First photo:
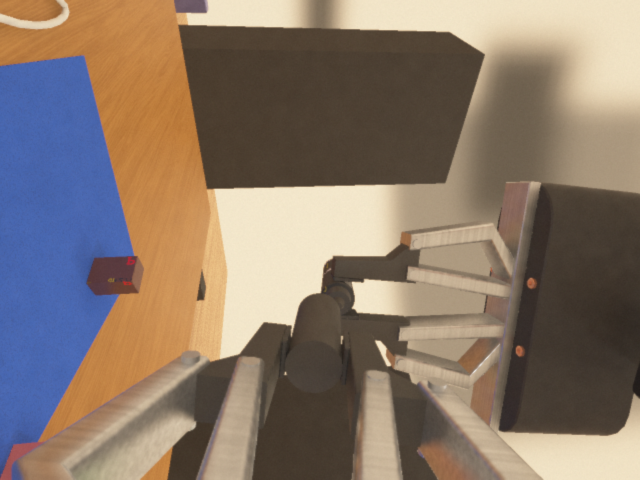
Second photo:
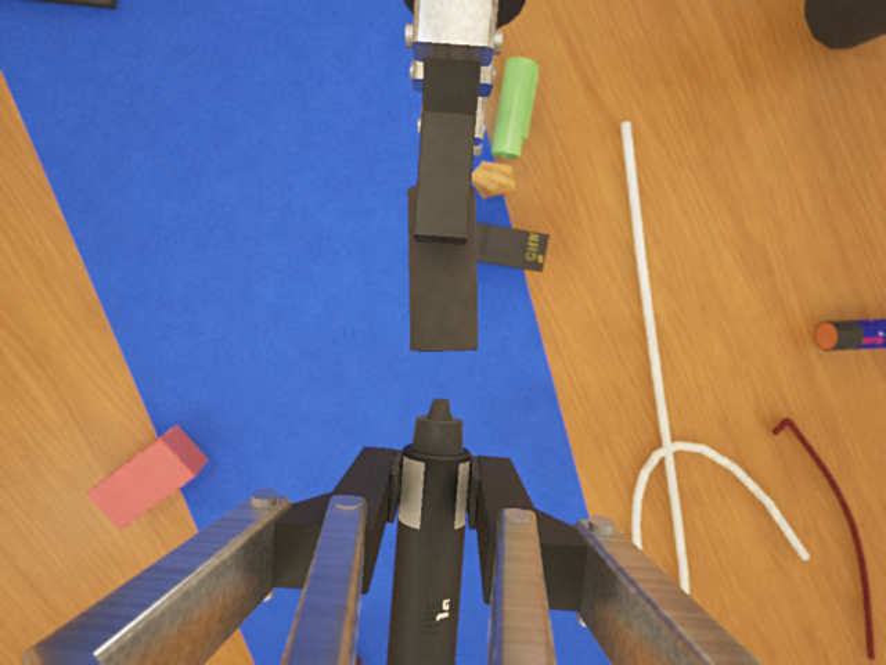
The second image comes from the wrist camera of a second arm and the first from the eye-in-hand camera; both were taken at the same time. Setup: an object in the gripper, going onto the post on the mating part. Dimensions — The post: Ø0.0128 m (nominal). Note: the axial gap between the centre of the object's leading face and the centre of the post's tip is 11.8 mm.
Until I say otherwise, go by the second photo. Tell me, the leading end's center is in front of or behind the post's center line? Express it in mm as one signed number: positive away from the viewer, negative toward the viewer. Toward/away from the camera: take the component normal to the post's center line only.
8.2
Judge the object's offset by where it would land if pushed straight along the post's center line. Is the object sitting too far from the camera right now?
Yes
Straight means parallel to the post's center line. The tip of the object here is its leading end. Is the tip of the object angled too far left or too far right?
Too far right
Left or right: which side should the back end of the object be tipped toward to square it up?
Right
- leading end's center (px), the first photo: (318, 313)
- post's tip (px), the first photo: (338, 306)
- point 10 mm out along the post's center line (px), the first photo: (338, 313)
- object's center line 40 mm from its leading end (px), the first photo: (313, 364)
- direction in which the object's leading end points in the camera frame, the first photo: [0.04, -0.21, 0.98]
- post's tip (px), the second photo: (441, 399)
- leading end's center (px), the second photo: (444, 350)
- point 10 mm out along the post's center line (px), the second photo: (444, 358)
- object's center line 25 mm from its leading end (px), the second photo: (442, 254)
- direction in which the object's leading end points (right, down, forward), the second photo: [0.02, 1.00, 0.00]
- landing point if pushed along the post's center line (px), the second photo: (440, 395)
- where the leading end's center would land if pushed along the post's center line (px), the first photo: (319, 304)
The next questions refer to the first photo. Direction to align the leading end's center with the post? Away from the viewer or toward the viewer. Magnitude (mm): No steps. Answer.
away, 0.5 mm
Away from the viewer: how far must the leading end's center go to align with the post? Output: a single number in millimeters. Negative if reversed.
0.5
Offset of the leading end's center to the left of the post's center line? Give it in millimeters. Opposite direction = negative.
8.2
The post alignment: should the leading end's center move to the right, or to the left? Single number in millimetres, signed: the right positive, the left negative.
8.2
